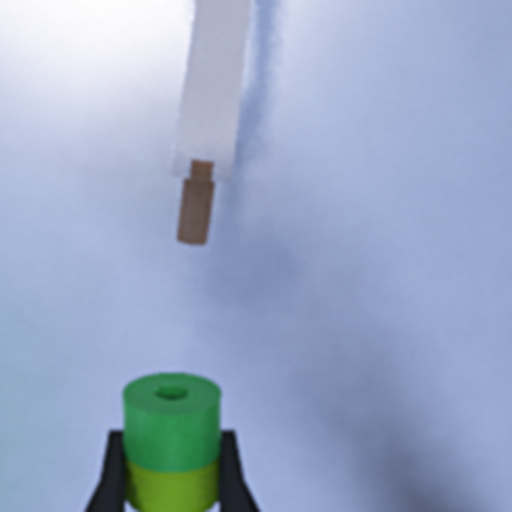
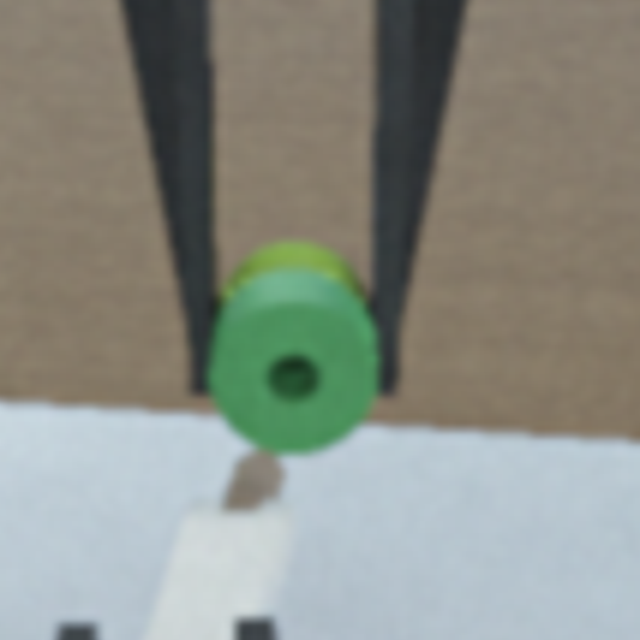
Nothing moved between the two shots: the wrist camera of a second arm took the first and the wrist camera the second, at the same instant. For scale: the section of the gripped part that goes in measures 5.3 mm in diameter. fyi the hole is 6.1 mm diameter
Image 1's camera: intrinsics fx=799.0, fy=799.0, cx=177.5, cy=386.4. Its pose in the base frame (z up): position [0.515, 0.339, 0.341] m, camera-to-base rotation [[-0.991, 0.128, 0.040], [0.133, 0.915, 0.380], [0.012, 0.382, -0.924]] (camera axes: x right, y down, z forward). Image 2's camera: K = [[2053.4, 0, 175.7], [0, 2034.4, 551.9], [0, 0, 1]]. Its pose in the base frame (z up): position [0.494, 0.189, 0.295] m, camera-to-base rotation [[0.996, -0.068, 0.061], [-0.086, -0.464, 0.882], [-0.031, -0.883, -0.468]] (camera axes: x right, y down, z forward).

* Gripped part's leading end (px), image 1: (191,241)
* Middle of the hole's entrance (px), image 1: (172,392)
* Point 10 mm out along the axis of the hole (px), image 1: (171,341)
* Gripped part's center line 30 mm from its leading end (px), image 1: (216,48)
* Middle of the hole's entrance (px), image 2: (293,380)
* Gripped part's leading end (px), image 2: (259,473)
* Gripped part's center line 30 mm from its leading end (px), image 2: (212,611)
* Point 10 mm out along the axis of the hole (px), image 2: (293,413)
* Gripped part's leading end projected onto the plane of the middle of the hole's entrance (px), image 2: (263,373)
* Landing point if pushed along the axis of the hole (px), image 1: (190,394)

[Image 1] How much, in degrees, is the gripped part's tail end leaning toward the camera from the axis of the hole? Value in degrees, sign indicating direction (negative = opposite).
0

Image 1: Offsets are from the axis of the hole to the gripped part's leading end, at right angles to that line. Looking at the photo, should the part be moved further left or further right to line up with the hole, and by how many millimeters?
Further left, 3.3 mm

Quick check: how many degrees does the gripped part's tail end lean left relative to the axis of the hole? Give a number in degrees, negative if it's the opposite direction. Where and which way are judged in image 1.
-7

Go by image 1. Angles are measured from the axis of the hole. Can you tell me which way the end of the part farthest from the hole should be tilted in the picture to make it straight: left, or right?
Left

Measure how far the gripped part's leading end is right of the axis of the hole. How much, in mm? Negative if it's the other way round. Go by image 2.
-3.3

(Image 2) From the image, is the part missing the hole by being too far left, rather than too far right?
Yes
